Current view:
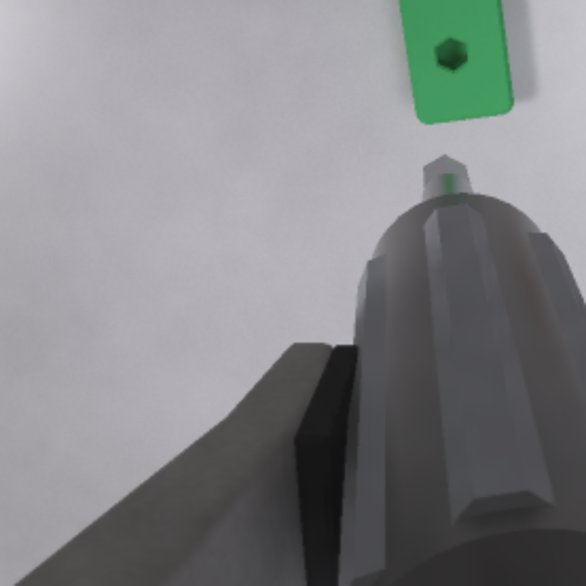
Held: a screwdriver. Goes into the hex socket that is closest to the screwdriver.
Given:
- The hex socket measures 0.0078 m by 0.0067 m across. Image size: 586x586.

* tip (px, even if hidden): [444, 177]
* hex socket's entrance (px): [452, 54]
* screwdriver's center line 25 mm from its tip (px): [454, 237]
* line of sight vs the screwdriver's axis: 17 degrees
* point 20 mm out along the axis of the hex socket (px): [452, 72]
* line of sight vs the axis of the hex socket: 10 degrees

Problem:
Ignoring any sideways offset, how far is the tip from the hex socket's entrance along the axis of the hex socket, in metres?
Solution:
Can't tell exactly from nearly end-on: about 0.0680 to 0.0920 m. A side view would settle it.
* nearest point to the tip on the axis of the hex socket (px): [455, 163]
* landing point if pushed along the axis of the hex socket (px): [445, 63]

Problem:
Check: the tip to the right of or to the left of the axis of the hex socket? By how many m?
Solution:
left, 0.0016 m

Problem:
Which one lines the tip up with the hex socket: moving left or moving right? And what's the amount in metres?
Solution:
right, 0.0016 m

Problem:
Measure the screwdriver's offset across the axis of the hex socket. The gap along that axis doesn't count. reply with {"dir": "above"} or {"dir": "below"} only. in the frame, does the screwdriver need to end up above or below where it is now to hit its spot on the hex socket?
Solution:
{"dir": "above"}

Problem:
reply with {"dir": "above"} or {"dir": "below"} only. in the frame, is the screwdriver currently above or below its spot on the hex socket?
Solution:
{"dir": "below"}

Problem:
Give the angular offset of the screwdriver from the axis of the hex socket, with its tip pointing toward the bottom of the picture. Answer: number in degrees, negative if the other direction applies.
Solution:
0

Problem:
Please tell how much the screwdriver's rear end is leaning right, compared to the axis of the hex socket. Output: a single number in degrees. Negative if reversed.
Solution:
3
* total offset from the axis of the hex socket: 0.0026 m
